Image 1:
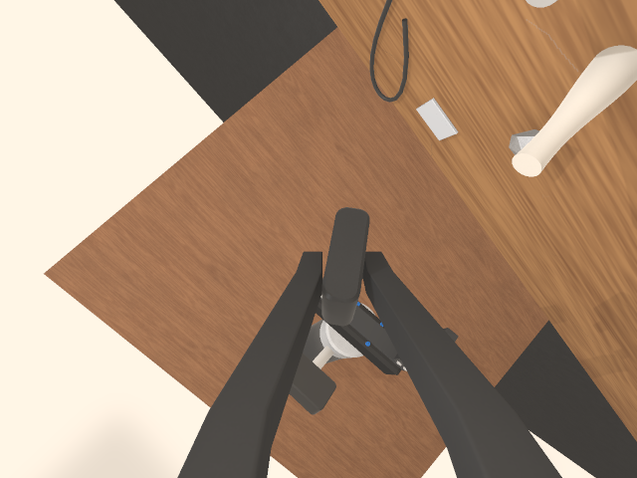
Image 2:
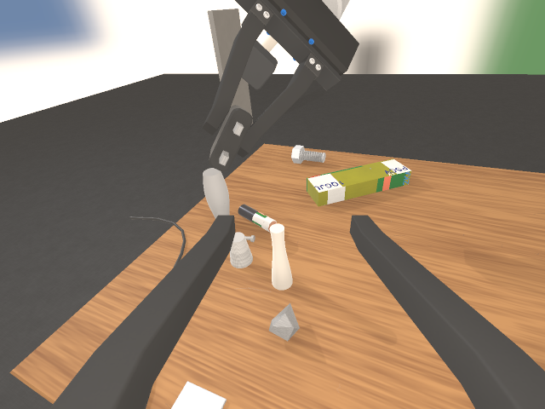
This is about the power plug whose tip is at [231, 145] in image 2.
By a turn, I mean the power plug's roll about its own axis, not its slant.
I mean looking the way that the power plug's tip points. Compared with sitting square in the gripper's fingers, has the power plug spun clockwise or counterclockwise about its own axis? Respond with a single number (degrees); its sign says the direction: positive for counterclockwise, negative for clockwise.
-10
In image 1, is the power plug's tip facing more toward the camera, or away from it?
away
